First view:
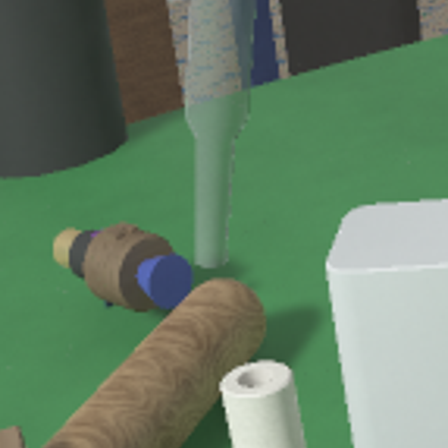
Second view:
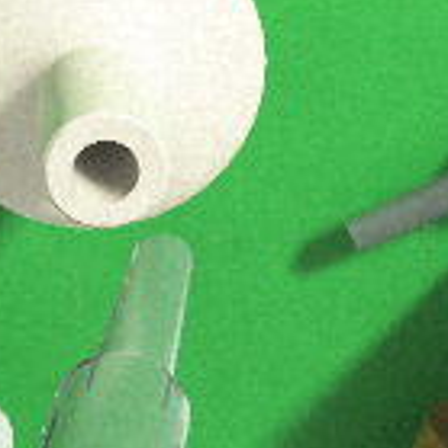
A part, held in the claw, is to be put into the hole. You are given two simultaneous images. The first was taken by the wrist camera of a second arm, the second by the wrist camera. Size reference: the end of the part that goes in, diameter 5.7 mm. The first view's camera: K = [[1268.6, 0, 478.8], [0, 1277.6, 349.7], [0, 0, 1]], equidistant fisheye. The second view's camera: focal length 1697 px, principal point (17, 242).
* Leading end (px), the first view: (210, 262)
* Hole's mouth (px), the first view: (256, 377)
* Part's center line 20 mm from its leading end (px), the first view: (216, 128)
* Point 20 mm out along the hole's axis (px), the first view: (234, 257)
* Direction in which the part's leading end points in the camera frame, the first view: [-0.10, 0.92, 0.38]
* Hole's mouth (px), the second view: (105, 172)
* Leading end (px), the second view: (162, 259)
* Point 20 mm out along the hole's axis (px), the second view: (117, 267)
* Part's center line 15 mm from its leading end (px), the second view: (136, 358)
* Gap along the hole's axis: 20 mm
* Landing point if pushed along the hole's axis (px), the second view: (145, 165)
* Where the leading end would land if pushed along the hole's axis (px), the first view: (233, 382)

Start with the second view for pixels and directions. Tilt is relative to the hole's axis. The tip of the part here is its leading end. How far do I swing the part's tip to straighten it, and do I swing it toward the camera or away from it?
2°, away from the camera

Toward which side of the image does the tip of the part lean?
Right

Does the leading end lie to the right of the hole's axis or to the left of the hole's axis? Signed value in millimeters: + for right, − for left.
4

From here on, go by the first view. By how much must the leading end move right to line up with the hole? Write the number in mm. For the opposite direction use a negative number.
4
